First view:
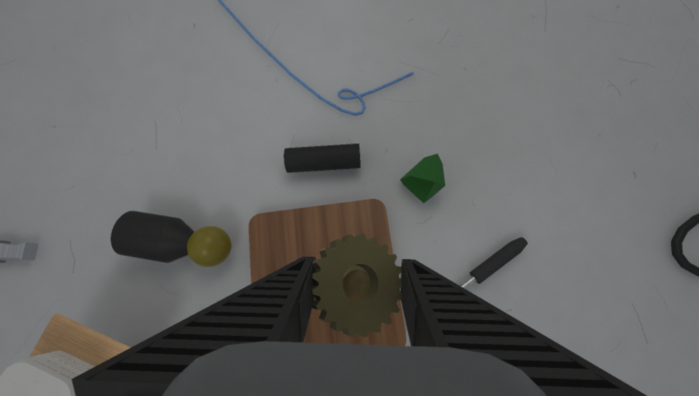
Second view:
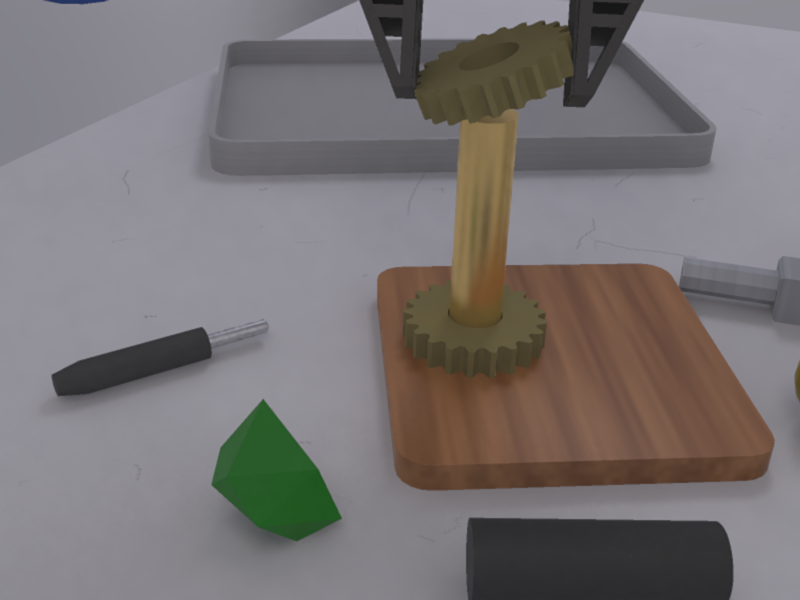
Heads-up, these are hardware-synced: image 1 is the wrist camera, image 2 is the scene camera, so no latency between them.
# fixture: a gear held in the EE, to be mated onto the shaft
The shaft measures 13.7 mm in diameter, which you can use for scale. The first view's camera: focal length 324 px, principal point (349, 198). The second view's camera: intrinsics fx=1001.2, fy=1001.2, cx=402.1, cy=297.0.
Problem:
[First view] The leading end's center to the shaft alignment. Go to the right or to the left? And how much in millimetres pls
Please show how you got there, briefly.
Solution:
Leading end at (353, 283), shaft at (357, 286)
Gap along the axis ≈ 7.0 mm
Pushed straight on, it lands at (354, 283)
Its miss has a component of 3.8 px to the left
Scale that way ≈ 2.39 px/mm
Offset = 3.8 / 2.39 = 1.6 mm
Answer: 1.6 mm right

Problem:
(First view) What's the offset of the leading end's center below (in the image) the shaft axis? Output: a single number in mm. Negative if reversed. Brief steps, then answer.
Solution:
Leading end at (353, 283), shaft at (357, 286)
Gap along the axis ≈ 7.0 mm
Pushed straight on, it lands at (354, 283)
Its miss has a component of 3.0 px toward the top of the picture
Scale that way ≈ 2.47 px/mm
Offset = 3.0 / 2.47 = 1.2 mm
Answer: -1.2
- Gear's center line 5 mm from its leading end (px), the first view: (358, 283)
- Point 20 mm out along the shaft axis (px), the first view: (357, 287)
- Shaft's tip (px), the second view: (489, 113)
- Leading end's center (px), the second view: (498, 86)
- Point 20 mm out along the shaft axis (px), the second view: (495, 28)
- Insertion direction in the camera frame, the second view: [-0.03, 0.87, 0.50]
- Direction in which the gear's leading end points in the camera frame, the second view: [0.34, 0.81, 0.47]
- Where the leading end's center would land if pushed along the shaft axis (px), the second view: (496, 115)

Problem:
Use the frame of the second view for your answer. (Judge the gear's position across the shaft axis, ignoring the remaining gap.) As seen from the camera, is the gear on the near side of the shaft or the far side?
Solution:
near

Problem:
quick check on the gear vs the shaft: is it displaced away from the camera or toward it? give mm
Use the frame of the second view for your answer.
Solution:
toward the camera, 1.1 mm
